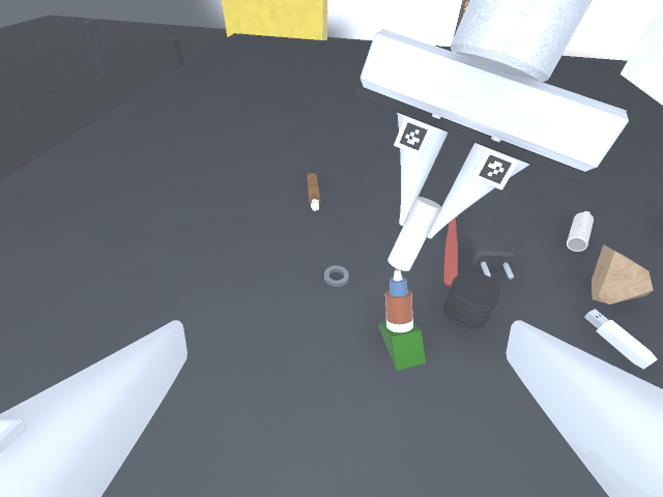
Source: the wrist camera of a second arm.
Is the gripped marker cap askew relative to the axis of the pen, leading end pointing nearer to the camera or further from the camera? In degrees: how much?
Further, 6°
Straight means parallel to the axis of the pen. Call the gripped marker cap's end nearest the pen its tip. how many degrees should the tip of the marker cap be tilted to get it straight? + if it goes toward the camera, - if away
+6°
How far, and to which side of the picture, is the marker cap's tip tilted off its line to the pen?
25° to the left
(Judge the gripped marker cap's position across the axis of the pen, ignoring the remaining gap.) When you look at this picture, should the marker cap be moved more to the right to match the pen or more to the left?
left
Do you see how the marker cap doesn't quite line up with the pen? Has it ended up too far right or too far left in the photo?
It's ended up too far right.
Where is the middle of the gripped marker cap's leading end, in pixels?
(398, 264)
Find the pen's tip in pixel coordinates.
(397, 270)
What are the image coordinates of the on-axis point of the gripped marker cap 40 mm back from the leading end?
(424, 212)
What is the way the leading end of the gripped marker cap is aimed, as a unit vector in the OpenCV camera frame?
[-0.32, 0.85, 0.42]
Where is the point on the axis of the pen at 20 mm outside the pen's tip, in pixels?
(396, 241)
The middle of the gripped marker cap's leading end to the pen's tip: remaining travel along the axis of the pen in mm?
4 mm
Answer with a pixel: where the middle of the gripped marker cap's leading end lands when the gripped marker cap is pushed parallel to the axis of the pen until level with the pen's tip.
(399, 269)
